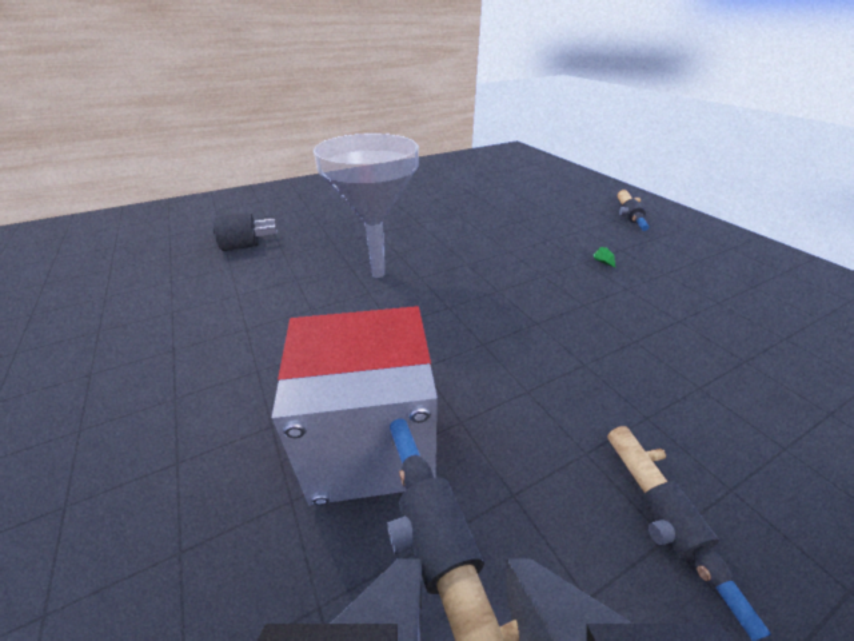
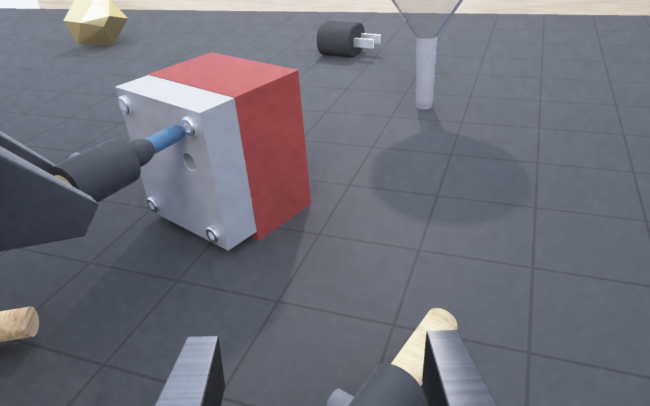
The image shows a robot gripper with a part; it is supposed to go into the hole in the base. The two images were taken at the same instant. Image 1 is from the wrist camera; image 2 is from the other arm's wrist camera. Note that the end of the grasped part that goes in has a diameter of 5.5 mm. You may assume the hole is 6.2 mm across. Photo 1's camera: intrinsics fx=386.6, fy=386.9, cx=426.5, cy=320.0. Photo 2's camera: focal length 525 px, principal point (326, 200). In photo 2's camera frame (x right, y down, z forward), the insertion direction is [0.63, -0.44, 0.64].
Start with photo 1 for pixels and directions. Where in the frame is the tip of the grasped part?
(397, 424)

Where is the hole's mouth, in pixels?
(400, 442)

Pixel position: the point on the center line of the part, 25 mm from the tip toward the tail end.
(425, 497)

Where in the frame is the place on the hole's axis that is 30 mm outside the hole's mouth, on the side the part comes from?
(411, 538)

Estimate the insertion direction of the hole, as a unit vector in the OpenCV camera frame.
[-0.15, -0.63, 0.76]

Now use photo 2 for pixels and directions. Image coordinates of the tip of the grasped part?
(178, 131)

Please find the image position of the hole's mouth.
(189, 162)

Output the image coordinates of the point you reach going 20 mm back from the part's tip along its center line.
(133, 155)

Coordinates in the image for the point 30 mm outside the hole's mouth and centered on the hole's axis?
(111, 201)

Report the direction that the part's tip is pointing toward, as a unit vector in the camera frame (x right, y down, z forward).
[0.46, -0.45, 0.76]

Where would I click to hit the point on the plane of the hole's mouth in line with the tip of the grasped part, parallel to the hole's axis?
(181, 130)

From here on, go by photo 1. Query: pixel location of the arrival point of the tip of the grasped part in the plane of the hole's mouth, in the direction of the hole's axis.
(397, 421)

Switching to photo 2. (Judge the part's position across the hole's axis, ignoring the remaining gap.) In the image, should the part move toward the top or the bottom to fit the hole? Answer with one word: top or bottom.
bottom

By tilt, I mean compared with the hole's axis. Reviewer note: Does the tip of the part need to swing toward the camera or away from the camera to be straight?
The tip needs to swing 12° toward the camera.

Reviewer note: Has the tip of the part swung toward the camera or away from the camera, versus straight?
The tip has swung 12° away from the camera.

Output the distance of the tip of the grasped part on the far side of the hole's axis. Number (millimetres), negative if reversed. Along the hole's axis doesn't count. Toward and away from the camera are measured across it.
-5.0

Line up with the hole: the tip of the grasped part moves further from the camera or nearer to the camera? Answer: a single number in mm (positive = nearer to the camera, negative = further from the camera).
-5.0

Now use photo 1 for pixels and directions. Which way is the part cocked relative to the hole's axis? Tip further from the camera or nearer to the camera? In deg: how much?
3 degrees further

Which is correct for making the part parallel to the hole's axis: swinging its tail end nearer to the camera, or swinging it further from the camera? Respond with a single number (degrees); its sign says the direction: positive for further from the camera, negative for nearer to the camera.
3
